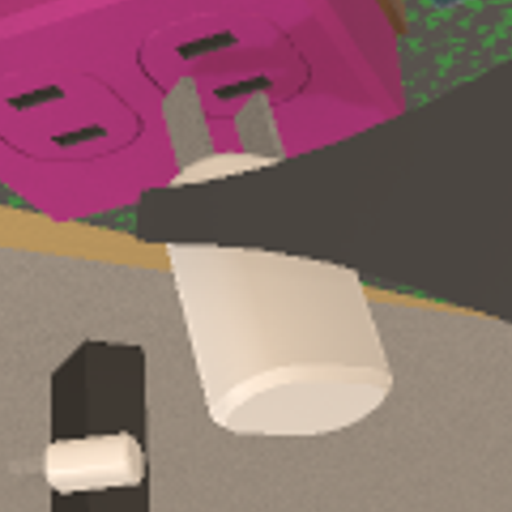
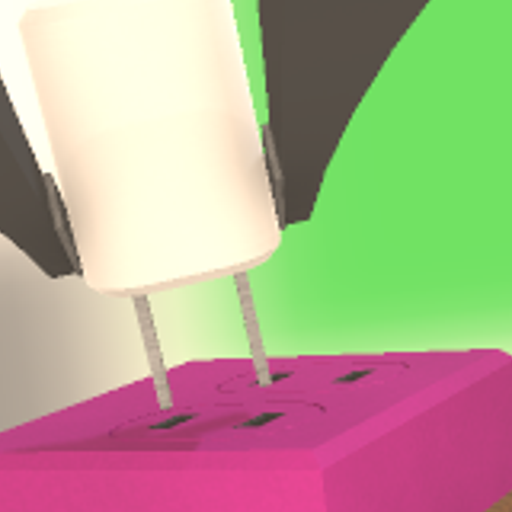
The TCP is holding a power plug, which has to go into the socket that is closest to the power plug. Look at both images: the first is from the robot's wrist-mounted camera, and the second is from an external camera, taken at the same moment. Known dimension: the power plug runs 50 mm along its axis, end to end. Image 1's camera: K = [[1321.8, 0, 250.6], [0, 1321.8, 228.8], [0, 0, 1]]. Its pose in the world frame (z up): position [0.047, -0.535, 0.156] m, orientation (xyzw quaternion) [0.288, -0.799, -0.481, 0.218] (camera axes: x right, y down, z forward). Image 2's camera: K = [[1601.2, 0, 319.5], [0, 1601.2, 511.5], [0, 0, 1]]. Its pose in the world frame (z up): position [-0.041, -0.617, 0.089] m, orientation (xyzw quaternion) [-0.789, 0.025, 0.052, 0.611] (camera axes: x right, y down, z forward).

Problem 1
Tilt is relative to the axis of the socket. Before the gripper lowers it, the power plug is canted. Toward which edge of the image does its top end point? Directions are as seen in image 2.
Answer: Left

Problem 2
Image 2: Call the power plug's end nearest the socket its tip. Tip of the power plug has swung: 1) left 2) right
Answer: 2
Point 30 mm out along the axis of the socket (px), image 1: (239, 256)
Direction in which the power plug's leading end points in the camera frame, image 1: [-0.25, -0.83, 0.50]
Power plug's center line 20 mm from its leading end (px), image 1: (247, 211)
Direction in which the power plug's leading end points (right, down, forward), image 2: [0.19, 0.89, 0.41]
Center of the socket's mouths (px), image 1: (225, 67)

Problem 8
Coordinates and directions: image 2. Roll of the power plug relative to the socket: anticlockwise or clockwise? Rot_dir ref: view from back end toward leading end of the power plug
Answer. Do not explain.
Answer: Anticlockwise
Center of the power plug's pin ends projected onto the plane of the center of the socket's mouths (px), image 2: (218, 416)
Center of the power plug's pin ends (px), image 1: (213, 96)

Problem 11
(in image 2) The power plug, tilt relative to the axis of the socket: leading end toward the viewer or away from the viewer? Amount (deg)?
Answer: Away, 10°

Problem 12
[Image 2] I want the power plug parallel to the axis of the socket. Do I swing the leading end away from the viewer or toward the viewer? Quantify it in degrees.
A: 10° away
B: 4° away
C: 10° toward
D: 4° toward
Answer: C

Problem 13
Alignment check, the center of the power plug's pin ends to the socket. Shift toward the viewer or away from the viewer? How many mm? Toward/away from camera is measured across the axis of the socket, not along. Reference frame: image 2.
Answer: Toward, 3 mm

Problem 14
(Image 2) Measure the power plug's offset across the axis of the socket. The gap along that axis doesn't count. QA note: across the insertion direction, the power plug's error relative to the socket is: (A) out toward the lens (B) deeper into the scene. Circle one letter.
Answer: B
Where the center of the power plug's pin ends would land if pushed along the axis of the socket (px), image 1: (211, 76)
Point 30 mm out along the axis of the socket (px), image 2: (184, 178)
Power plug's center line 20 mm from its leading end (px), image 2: (178, 238)
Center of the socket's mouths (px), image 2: (216, 420)
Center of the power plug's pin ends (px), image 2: (215, 390)

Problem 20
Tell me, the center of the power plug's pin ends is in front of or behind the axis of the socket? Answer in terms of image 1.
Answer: Behind
